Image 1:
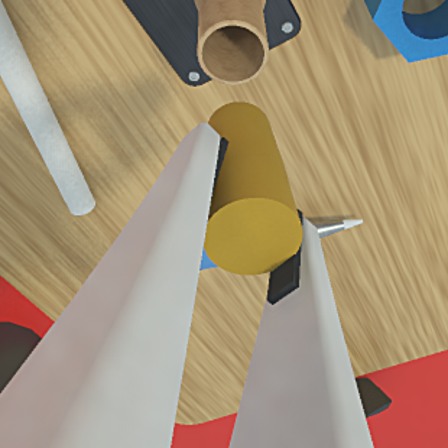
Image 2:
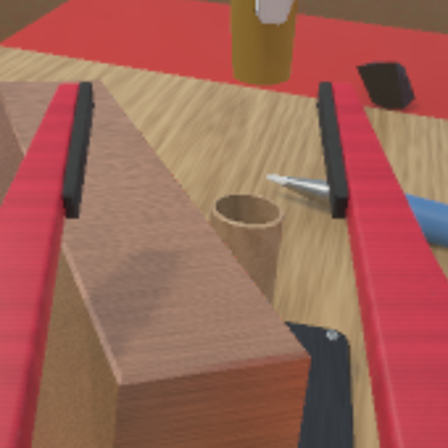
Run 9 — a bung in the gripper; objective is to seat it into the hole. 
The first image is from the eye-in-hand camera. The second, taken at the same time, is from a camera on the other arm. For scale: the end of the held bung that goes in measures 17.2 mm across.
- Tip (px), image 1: (238, 130)
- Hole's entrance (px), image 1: (233, 54)
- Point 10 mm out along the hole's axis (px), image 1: (234, 72)
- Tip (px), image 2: (261, 75)
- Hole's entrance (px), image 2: (247, 208)
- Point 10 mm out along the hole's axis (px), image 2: (251, 174)
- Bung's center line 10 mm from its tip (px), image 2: (262, 38)
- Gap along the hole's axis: 38 mm
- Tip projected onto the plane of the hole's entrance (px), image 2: (245, 209)
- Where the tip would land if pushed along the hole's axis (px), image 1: (234, 52)
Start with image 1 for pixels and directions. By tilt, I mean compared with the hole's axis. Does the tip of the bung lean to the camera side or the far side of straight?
It leans to the far side, by 6°.
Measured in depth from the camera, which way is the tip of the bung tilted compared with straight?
Away from the camera
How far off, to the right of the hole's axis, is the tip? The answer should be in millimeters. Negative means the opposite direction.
0
